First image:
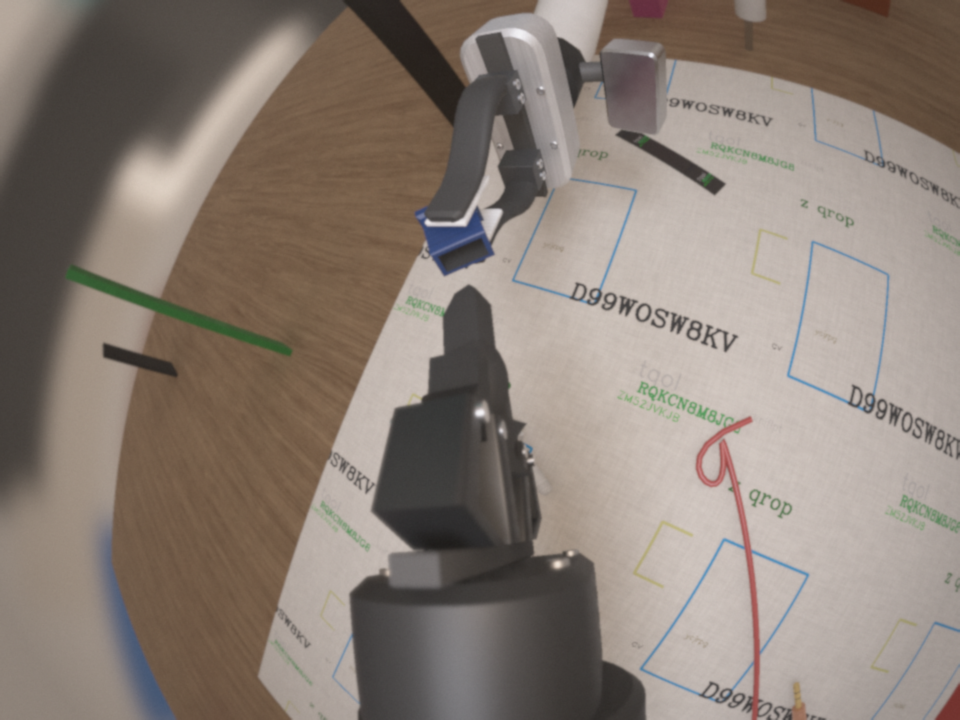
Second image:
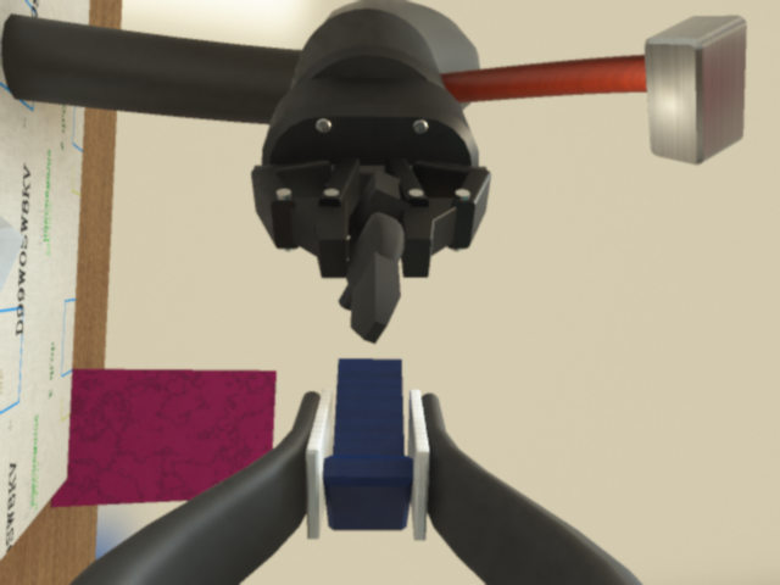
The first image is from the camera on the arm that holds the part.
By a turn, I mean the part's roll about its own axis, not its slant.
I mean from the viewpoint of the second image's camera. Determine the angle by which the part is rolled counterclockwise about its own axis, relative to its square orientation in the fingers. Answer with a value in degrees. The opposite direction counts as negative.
-26
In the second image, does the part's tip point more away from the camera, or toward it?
Toward
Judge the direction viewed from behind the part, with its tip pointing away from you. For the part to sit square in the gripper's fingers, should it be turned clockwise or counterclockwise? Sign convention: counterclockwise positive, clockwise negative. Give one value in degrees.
-26
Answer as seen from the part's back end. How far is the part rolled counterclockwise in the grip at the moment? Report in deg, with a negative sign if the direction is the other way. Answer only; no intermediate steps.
26
